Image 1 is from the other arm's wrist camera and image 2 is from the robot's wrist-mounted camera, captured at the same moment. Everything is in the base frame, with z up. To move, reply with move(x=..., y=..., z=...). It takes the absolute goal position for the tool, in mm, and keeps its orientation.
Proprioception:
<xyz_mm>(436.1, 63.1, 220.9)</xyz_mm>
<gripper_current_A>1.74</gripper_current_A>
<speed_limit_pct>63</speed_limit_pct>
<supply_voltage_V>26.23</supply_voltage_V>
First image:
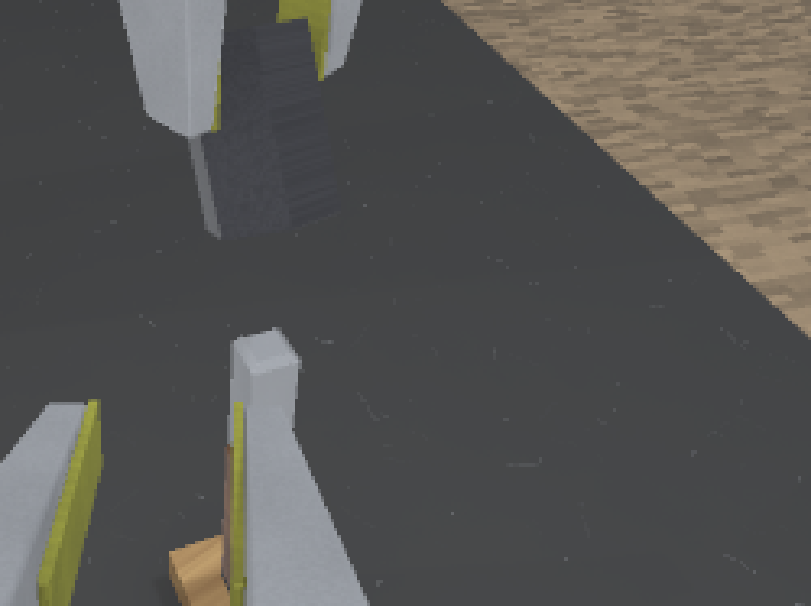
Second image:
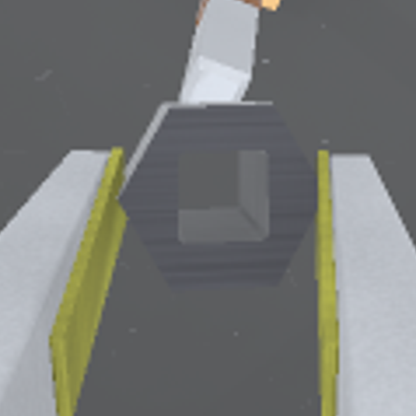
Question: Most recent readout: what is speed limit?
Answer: 63%
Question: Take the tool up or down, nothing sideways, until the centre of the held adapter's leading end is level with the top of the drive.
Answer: move(x=436.1, y=63.1, z=186.3)
